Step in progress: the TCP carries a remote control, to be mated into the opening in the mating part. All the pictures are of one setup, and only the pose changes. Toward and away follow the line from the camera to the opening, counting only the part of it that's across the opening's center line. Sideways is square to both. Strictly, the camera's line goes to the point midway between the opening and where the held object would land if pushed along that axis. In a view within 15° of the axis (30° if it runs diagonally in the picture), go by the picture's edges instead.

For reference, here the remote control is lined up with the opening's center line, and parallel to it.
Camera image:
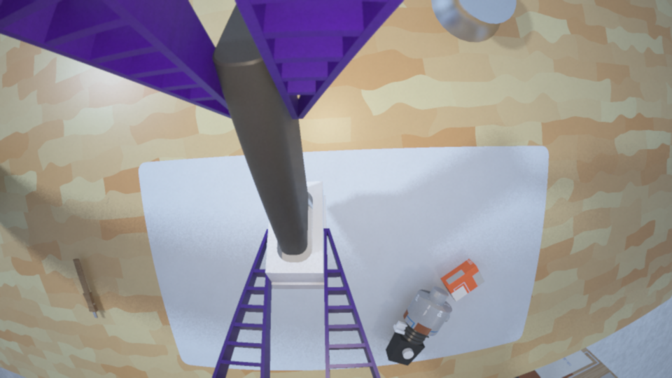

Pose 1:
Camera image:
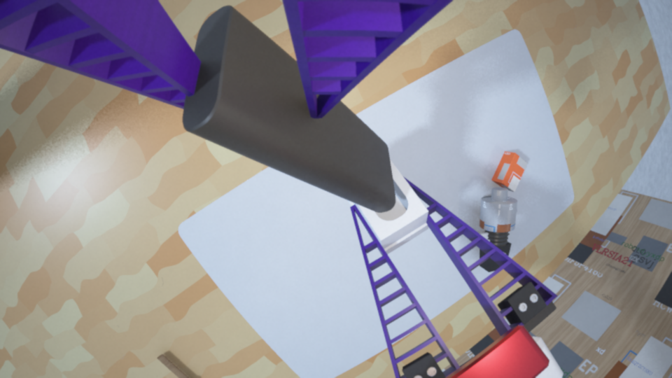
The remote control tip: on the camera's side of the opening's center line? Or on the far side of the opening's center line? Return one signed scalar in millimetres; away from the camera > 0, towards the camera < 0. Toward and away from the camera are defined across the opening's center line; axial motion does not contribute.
1.0
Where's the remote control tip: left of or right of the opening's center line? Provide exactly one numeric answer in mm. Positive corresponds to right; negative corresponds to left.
2.0
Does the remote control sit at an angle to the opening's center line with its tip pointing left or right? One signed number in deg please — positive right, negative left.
19
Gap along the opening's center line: 9.9 mm

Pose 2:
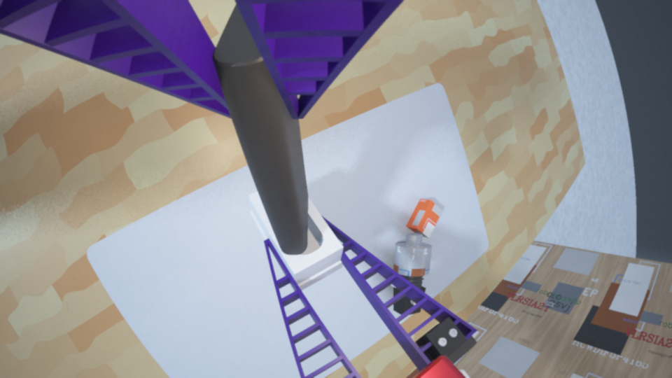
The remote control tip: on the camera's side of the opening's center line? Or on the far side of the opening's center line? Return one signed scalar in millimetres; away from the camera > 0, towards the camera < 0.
-3.1
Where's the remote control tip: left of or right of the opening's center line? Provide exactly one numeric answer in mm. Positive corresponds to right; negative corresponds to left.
0.9
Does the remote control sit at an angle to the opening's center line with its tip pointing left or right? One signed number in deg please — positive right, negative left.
4
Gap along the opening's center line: 5.0 mm

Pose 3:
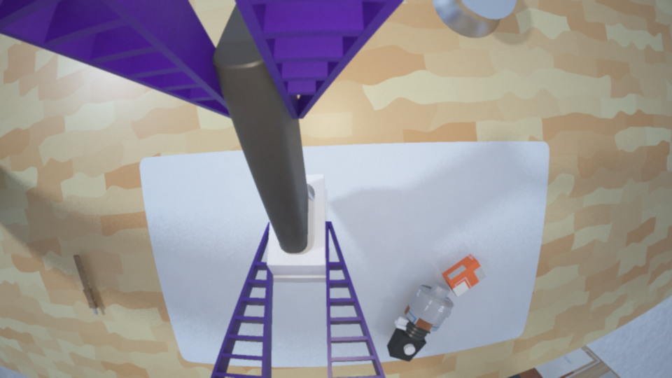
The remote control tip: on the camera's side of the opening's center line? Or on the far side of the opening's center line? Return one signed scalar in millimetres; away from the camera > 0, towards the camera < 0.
-2.2
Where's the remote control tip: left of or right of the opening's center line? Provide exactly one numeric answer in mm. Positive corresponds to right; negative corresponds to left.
-1.7
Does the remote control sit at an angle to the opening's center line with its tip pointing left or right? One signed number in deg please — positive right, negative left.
0
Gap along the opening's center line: 2.7 mm

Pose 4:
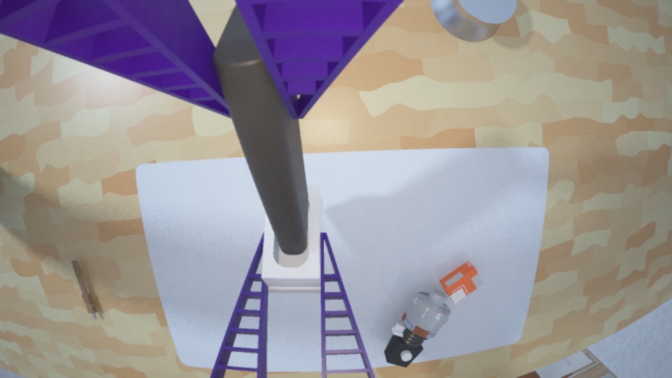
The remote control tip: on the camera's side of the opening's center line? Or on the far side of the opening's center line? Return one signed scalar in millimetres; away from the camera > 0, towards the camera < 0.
2.4
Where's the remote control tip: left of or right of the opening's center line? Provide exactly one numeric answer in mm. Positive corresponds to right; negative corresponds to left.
2.7
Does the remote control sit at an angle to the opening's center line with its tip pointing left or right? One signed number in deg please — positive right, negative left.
0
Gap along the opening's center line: 4.2 mm

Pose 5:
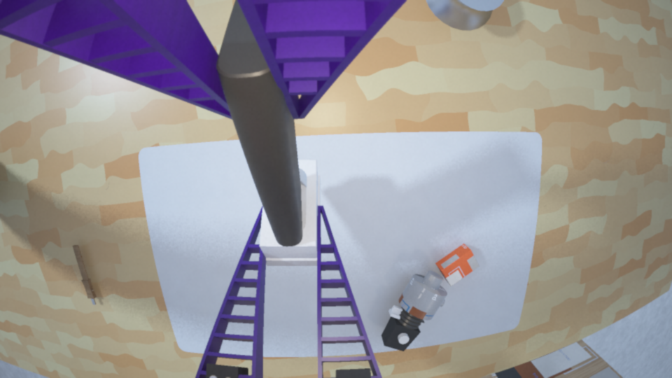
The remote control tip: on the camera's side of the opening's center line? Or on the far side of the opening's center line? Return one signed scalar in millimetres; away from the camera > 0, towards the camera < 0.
-8.6
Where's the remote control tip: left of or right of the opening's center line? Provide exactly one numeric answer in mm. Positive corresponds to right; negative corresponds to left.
-2.2
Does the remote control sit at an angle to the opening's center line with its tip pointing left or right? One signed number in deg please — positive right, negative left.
-1
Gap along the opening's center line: 2.2 mm

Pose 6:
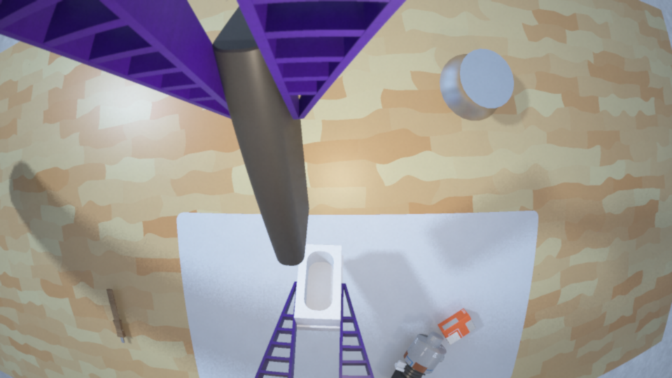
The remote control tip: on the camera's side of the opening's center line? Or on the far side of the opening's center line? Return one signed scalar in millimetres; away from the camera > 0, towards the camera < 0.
4.5
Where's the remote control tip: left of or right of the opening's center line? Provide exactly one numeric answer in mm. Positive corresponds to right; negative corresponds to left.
-11.2
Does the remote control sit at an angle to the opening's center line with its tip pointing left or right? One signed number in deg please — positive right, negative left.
0
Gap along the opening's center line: 63.4 mm

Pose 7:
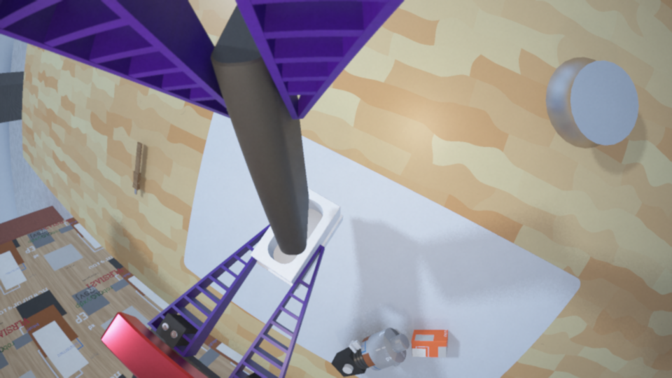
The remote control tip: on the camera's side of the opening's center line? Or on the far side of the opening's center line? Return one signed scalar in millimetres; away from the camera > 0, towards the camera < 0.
-2.3
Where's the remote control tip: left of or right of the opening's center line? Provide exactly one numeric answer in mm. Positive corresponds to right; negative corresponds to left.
1.8
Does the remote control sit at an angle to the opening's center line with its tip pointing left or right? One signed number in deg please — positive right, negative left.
-4
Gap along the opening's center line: 25.6 mm
